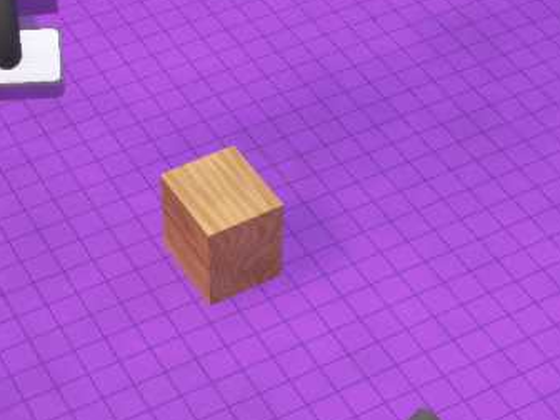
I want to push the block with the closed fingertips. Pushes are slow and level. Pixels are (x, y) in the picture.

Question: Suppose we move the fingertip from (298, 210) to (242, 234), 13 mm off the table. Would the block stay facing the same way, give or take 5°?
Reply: Yes
